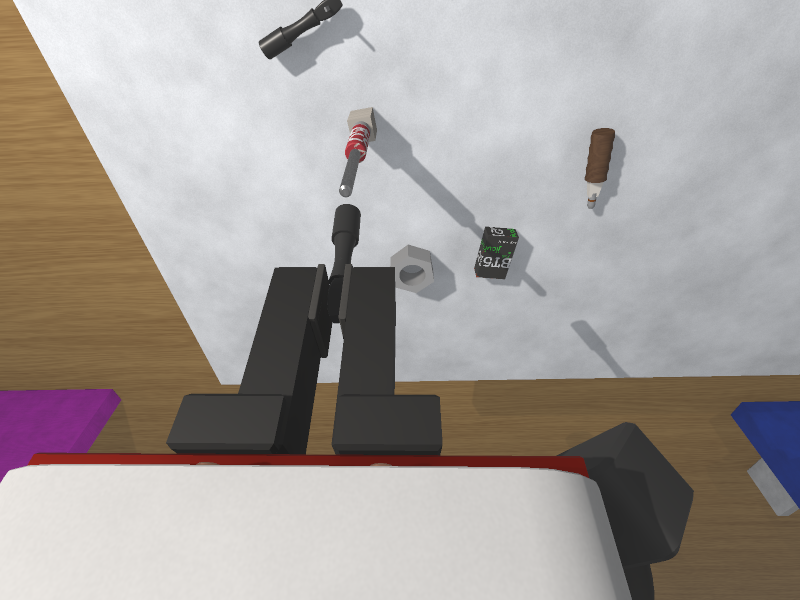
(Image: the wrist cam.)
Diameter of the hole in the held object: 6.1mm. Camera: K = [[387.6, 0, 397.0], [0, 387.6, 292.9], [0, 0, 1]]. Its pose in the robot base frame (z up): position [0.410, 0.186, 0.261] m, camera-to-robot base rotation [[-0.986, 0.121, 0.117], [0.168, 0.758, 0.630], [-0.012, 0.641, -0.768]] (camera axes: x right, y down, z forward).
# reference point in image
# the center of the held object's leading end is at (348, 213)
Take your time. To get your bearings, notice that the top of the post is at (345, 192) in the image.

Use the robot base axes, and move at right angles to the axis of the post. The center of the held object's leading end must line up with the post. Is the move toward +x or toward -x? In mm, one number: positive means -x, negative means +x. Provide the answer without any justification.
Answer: -3

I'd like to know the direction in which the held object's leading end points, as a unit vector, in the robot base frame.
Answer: [-0.03, -0.23, -0.97]

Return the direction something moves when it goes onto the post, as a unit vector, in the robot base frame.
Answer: [0.00, 0.00, -1.00]

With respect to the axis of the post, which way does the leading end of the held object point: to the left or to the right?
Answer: Left

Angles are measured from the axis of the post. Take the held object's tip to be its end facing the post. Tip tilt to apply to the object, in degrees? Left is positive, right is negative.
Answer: -5°

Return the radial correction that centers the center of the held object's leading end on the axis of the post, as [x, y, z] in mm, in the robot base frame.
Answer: [3.3, -0.6, 0.0]

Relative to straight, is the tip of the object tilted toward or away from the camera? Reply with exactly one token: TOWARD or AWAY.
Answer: TOWARD

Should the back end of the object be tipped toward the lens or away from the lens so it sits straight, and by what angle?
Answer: Toward the lens, 13°

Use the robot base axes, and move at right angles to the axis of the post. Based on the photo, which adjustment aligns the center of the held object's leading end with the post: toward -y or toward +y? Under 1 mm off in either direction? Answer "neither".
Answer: neither

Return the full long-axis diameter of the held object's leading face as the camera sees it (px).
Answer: 26

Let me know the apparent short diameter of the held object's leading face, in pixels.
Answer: 19

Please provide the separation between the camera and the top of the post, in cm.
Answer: 17.5 cm

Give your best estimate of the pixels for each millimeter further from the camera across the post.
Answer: 2.1

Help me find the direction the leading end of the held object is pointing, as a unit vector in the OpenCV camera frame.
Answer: [0.00, -0.80, 0.60]

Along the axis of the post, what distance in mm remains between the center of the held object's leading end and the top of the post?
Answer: 19 mm

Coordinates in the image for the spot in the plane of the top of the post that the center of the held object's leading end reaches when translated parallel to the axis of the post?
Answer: (352, 192)

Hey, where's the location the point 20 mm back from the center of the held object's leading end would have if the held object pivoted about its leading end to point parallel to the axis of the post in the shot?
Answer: (341, 240)
